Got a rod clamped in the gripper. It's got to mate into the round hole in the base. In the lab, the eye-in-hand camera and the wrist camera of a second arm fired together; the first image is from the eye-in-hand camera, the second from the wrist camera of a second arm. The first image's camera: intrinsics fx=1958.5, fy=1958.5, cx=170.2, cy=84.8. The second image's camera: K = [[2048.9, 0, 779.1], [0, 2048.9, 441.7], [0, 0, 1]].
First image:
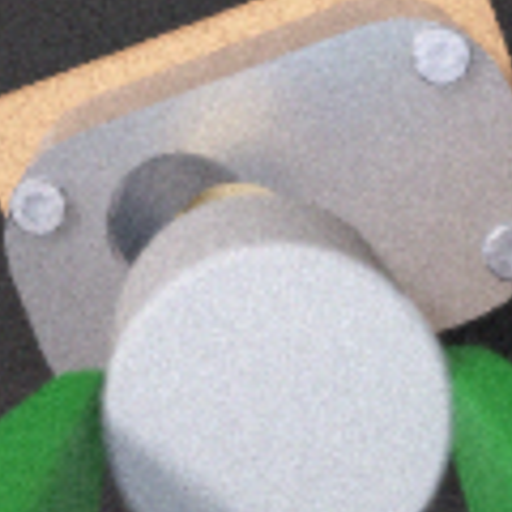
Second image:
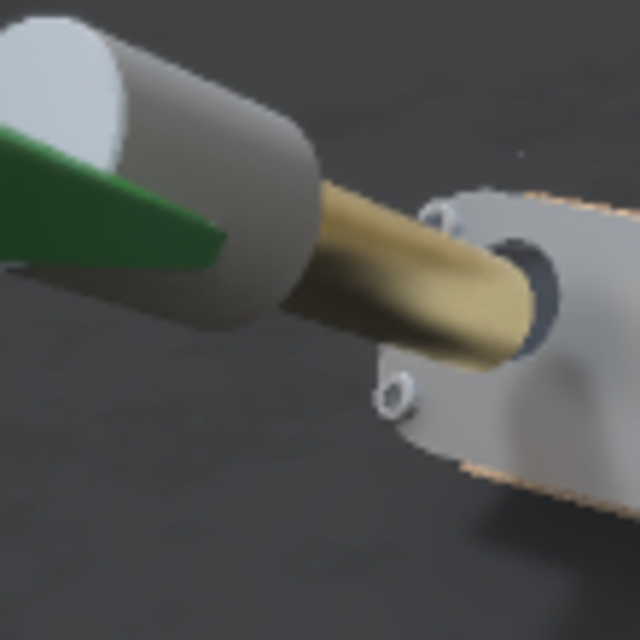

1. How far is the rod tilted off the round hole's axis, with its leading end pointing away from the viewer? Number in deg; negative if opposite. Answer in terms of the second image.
4
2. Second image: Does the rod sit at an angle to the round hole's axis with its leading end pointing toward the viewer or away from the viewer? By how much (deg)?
Away, 4°
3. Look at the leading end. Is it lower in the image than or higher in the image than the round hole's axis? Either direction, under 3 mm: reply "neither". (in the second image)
neither
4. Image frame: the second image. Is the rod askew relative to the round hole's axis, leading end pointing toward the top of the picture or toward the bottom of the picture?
Down
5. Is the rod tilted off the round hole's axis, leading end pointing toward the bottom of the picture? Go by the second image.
Yes
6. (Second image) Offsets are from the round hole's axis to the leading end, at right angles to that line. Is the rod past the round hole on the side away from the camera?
No
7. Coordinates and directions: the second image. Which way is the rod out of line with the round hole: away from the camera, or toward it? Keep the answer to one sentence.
It is out of line toward the camera.
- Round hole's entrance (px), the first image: (181, 226)
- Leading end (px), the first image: (237, 252)
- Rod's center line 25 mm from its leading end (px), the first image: (248, 297)
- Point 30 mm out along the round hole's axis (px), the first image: (172, 301)
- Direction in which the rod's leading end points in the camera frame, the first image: [0.00, -0.07, 1.00]
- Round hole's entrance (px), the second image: (508, 302)
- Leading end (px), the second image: (481, 314)
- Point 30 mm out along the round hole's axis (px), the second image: (335, 256)
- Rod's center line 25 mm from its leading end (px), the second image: (345, 262)
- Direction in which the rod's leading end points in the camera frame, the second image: [0.44, 0.16, 0.89]
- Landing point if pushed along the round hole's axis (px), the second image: (538, 328)
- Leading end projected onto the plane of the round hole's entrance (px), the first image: (237, 228)
